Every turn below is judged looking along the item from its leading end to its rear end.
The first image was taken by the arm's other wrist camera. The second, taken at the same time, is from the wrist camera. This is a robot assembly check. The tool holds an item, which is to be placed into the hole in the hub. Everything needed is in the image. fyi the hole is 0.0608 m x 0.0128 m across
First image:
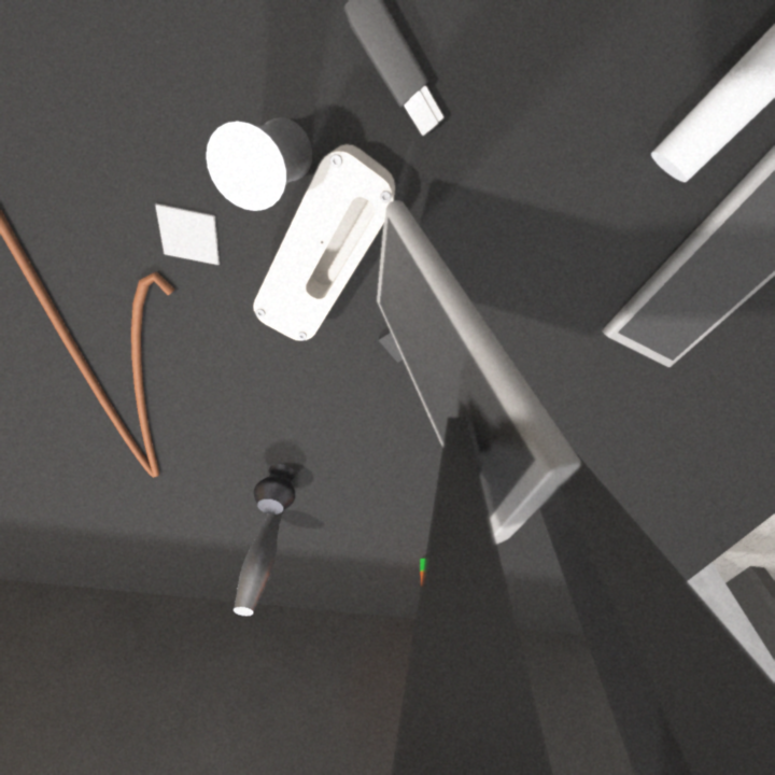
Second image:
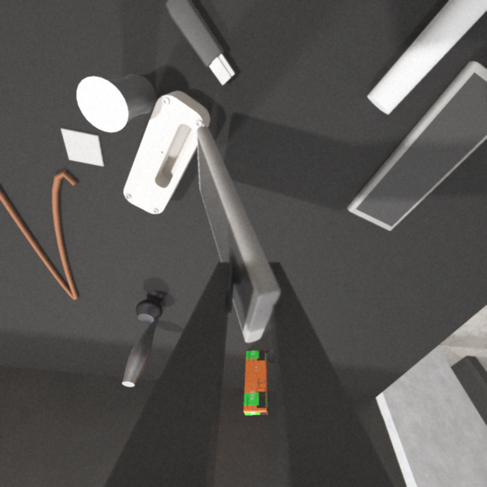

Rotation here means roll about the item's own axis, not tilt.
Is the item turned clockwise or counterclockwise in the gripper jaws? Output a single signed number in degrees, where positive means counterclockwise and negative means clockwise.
6.7

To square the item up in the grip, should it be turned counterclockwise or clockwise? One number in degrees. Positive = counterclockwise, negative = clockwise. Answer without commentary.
-6.7
